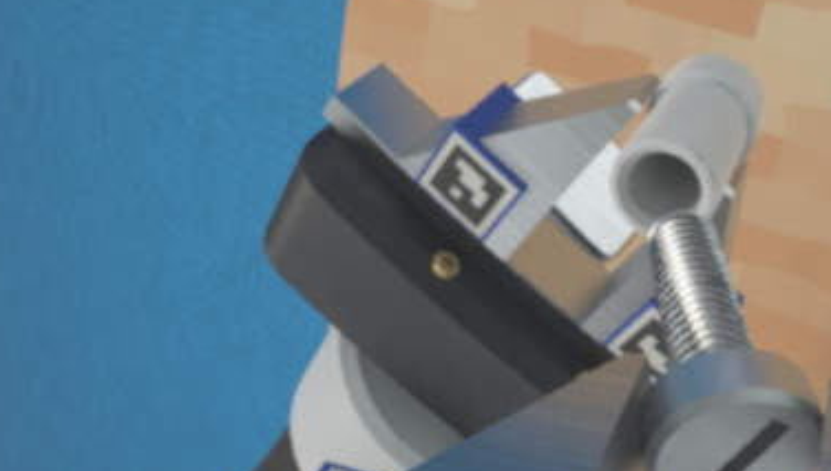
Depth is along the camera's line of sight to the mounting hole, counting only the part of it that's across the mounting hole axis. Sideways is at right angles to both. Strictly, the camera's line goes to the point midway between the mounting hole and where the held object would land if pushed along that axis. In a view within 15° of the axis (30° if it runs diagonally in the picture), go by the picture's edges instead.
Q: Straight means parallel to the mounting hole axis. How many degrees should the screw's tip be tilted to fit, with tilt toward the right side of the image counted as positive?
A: 21°
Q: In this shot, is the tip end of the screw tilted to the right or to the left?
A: It's tilted to the left.
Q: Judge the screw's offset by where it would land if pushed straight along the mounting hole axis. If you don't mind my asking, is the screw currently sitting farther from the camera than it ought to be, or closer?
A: farther
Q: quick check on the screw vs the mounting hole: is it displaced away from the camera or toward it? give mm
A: away from the camera, 2.5 mm
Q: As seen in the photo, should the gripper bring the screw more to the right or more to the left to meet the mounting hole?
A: It should bring it more to the left.
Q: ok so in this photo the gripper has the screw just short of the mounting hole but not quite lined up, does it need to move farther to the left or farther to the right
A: farther to the left
